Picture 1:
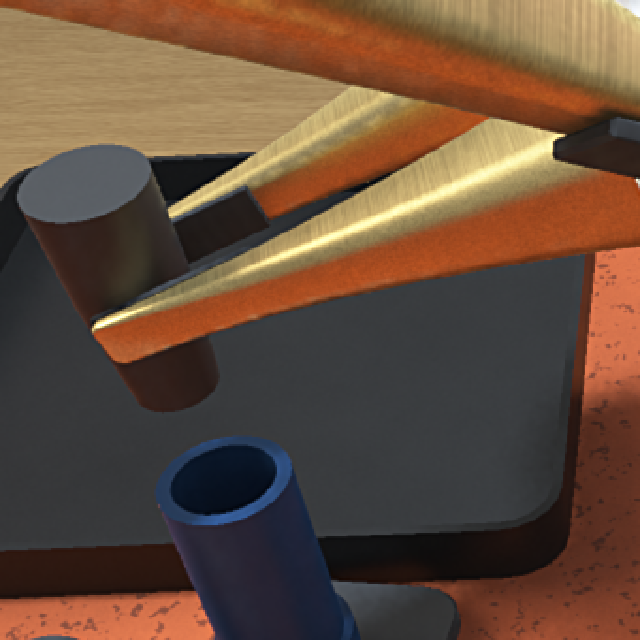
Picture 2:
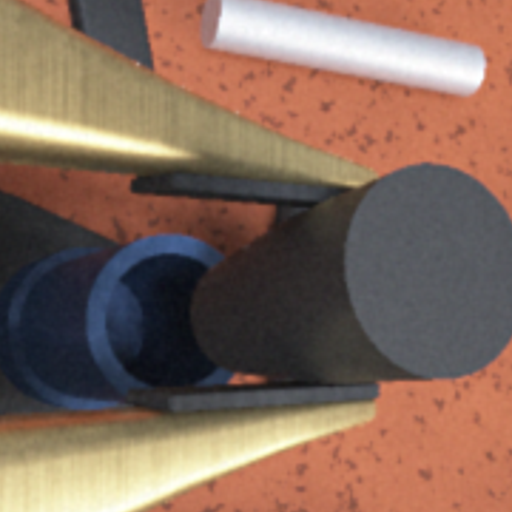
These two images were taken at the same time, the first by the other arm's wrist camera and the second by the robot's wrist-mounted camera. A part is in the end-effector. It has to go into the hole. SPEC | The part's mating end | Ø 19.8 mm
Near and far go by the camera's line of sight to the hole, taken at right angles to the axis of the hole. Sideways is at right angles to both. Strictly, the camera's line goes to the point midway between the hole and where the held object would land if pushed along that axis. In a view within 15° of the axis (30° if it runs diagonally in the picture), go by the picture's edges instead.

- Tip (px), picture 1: x=177, y=383
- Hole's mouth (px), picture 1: x=223, y=479
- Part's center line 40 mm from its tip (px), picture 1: x=93, y=201
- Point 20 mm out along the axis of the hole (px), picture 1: x=192, y=398
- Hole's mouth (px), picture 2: x=171, y=321
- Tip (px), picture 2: x=245, y=315
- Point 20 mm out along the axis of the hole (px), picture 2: x=222, y=316
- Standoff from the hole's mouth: 24.1 mm
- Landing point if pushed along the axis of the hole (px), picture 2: x=181, y=320
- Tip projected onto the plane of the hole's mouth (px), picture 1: x=215, y=481
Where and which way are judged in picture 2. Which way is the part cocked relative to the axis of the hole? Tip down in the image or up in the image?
Down
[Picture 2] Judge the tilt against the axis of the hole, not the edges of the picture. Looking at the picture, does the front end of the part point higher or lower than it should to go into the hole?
lower
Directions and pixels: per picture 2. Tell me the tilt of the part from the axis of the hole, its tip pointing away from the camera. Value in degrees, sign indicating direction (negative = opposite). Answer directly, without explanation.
-2
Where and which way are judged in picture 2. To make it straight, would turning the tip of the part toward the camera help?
No
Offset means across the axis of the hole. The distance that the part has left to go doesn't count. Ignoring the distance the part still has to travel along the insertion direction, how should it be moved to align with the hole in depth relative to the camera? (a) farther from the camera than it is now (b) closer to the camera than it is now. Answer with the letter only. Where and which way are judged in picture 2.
b
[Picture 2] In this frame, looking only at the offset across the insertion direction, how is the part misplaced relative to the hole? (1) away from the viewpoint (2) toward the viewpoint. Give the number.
1
